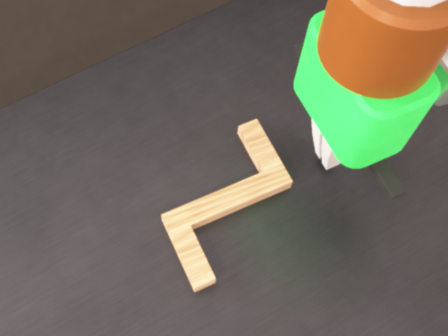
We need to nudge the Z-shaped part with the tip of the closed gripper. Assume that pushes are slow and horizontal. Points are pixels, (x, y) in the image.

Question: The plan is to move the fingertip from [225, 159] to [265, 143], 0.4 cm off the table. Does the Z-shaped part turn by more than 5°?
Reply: Yes.
